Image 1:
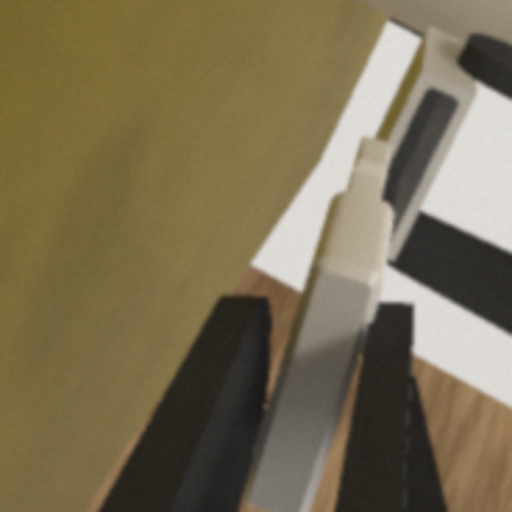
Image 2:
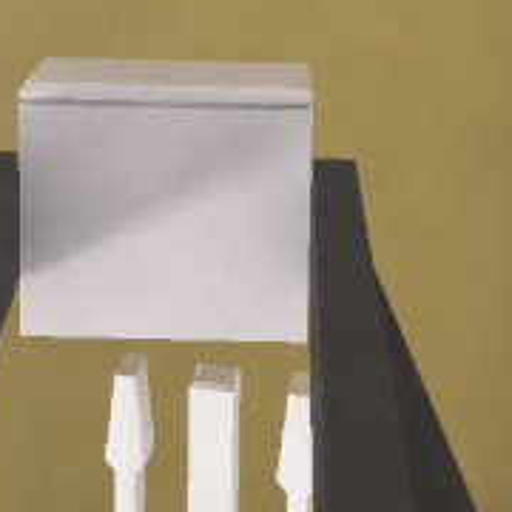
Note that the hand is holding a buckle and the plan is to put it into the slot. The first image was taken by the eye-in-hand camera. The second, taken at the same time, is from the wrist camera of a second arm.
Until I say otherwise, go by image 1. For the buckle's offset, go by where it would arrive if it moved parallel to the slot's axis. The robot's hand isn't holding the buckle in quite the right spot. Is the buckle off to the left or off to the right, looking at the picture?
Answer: It's off to the left.
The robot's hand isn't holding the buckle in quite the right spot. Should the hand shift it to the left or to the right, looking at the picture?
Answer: It should shift it to the right.
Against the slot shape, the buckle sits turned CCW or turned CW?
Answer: CCW
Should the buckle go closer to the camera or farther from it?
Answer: Closer
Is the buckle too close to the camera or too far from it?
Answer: Too far
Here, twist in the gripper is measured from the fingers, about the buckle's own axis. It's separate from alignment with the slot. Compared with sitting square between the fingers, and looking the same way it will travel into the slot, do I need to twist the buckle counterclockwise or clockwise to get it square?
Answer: counterclockwise
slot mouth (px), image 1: x=407, y=167
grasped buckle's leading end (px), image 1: x=354, y=211
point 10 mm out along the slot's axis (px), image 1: x=403, y=196
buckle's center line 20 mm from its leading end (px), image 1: x=335, y=288
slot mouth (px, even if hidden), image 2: x=168, y=313
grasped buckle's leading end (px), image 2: x=215, y=374
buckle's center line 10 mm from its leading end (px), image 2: x=214, y=456
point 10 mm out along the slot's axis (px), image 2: x=167, y=401
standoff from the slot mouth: 10.5 mm
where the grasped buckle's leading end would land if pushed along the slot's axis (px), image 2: x=216, y=286
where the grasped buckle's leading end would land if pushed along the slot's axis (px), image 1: x=361, y=180
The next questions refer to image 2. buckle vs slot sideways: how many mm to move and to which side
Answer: 5.2 mm, left
